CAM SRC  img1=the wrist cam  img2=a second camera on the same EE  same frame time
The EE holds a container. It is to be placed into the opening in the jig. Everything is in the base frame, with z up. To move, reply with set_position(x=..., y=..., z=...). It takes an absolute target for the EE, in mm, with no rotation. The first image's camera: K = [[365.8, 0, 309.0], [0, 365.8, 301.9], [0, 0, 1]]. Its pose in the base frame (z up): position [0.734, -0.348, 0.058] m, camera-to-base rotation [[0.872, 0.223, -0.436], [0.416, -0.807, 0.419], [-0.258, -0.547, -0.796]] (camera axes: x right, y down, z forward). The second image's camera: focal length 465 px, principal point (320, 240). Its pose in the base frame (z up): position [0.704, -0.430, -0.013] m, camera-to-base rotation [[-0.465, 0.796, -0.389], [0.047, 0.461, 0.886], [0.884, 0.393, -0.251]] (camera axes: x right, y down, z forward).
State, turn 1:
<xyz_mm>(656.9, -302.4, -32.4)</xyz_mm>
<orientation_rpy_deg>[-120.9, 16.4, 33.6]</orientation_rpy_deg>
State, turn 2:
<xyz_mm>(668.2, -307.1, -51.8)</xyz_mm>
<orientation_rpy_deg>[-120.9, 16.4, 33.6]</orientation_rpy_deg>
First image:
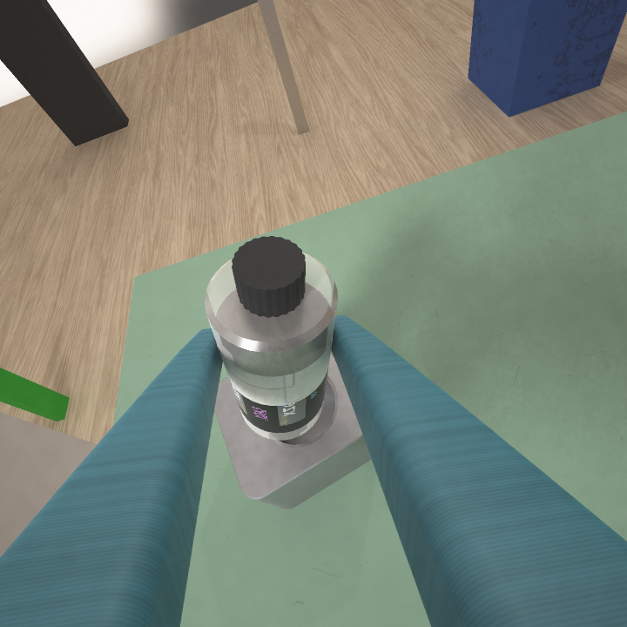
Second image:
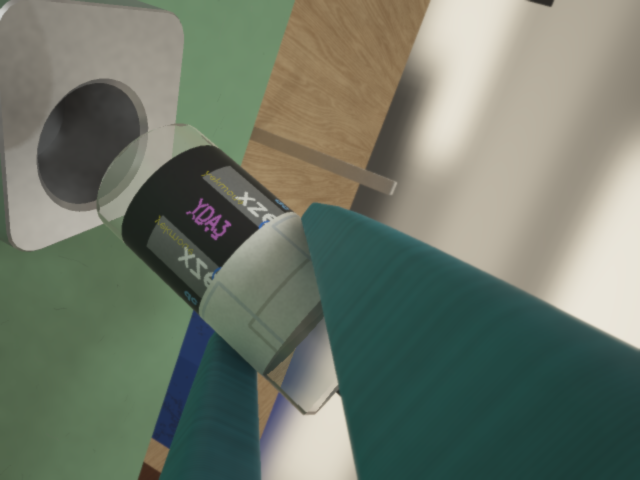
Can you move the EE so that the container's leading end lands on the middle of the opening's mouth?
set_position(x=664.8, y=-301.5, z=-78.0)
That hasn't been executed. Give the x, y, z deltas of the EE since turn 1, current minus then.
(11.3, -4.7, -19.4)
